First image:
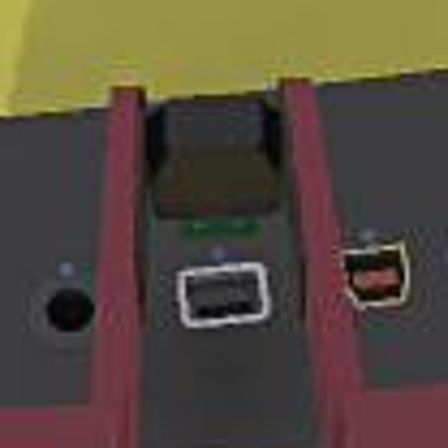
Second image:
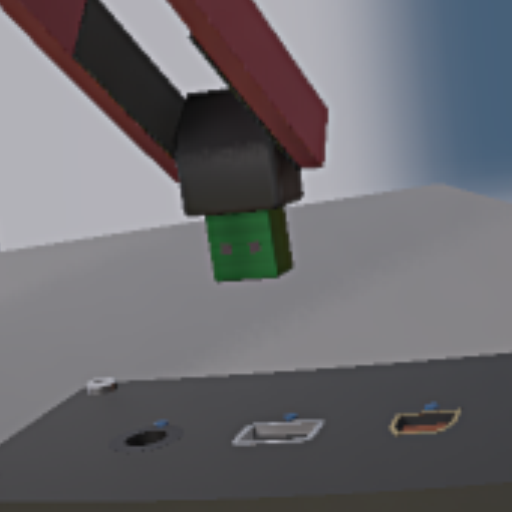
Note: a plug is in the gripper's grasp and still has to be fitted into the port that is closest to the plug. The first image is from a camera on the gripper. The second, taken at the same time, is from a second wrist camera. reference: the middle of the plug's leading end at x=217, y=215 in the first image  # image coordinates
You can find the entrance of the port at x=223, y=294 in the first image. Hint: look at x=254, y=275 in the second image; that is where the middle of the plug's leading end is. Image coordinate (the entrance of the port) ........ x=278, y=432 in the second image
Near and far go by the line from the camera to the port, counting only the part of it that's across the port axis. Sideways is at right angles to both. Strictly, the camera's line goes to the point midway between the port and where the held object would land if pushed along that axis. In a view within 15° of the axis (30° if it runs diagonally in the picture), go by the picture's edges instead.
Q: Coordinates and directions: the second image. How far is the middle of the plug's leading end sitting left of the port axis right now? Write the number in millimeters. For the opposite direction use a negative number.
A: -0.8

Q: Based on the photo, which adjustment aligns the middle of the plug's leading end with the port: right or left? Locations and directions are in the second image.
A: left

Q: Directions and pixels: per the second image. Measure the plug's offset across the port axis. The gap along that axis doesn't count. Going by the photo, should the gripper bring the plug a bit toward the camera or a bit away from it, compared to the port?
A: A bit toward the camera, 2.4 mm.
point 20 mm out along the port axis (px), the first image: x=221, y=241
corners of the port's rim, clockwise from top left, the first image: x=183, y=276, x=258, y=267, x=264, y=313, x=188, y=321
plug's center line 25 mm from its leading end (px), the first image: x=213, y=128
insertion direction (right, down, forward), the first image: [0.03, 0.61, 0.79]
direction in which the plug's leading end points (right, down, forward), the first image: [0.03, 0.61, 0.79]
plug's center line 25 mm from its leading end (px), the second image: x=230, y=101
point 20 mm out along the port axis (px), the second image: x=252, y=299
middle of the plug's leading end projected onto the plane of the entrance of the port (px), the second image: x=282, y=426
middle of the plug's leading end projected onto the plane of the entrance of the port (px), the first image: x=220, y=278
